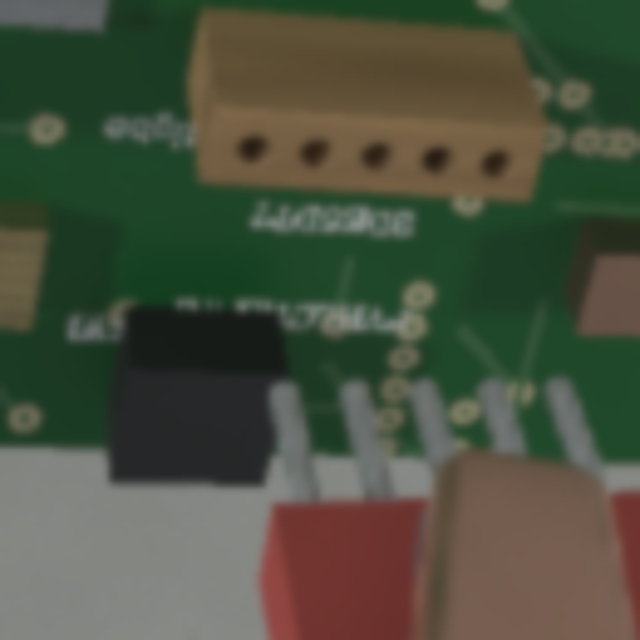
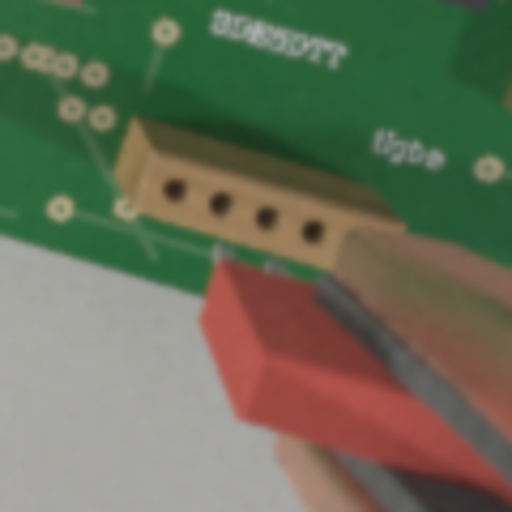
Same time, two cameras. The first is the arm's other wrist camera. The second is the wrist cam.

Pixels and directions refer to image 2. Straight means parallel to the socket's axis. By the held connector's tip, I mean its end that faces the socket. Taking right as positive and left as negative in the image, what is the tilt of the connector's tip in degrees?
2°
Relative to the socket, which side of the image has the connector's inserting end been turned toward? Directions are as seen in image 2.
Right
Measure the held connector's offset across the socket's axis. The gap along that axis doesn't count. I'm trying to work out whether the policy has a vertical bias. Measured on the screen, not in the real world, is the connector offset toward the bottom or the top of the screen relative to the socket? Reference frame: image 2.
Top
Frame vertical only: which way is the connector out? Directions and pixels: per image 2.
Toward the top
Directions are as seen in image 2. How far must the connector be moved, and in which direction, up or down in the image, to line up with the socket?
1.0 mm down
